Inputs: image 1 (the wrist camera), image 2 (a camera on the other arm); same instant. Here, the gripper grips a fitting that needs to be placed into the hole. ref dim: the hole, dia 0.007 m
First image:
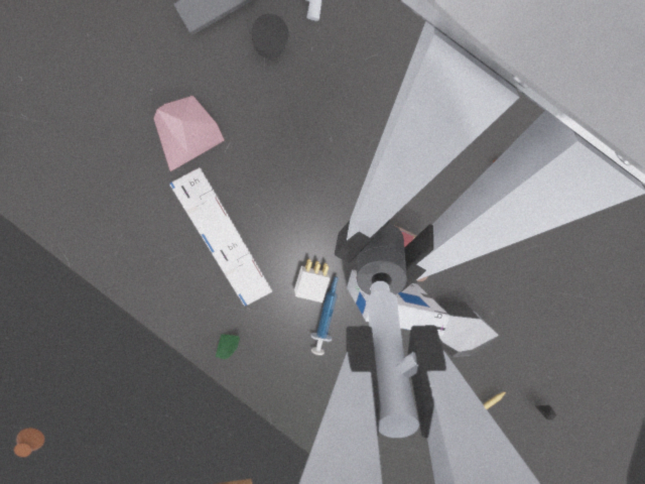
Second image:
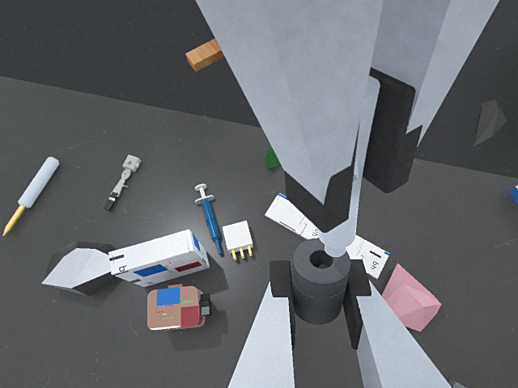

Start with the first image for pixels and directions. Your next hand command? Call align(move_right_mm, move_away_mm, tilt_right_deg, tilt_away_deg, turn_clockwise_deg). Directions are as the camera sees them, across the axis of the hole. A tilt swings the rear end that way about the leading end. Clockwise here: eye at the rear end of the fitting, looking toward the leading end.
align(0.6, 4.1, -5, 2, 0)
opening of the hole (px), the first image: (381,280)
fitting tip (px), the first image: (379,287)
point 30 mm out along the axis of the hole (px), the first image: (381,347)
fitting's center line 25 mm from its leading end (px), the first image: (387,344)
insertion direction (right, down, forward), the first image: [0.10, -0.61, 0.79]
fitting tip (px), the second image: (335,248)
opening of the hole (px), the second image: (321,258)
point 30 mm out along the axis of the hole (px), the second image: (330,182)
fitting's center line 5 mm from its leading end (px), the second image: (336,237)
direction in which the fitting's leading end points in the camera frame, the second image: [0.09, 0.68, 0.72]
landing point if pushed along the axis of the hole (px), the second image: (332,266)
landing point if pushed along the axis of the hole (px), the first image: (379,271)
